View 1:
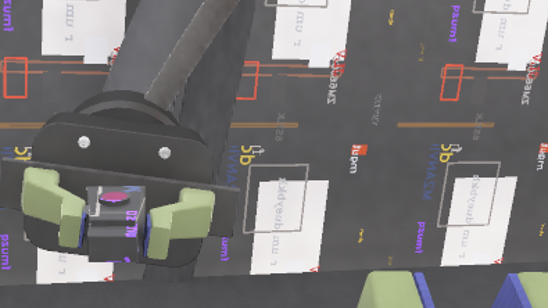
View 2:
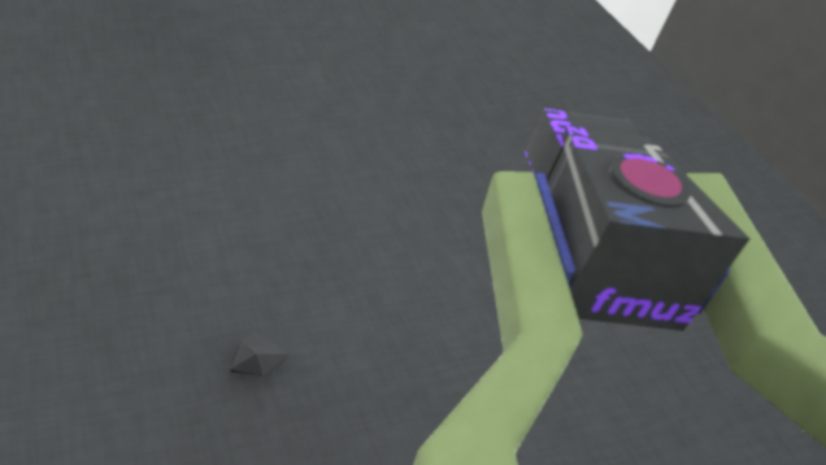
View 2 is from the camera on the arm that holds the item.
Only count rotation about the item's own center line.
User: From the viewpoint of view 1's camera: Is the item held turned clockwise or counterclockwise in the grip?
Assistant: Counterclockwise
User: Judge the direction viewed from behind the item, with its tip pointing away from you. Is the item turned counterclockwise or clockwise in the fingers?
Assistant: Clockwise
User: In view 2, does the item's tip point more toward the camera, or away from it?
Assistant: Away
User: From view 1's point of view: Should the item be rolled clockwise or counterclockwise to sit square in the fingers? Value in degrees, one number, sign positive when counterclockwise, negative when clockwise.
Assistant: -9
